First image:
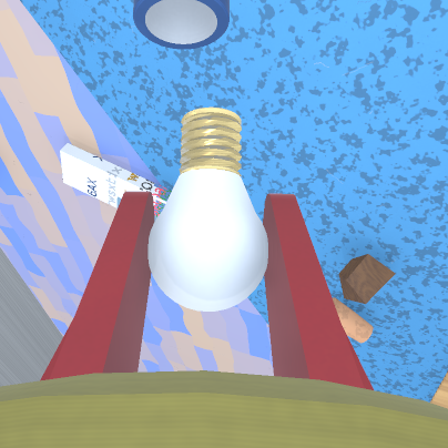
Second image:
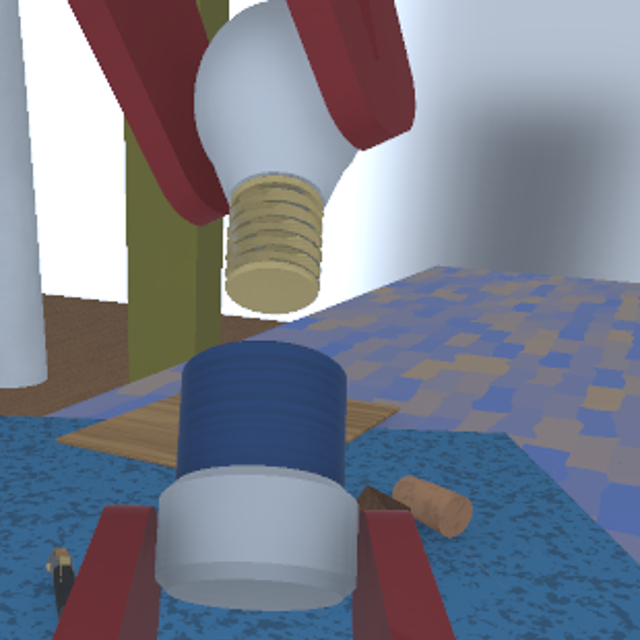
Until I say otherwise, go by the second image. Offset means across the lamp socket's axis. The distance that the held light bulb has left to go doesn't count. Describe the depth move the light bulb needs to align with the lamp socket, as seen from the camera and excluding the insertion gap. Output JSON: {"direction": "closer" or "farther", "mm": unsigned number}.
{"direction": "closer", "mm": 9.9}
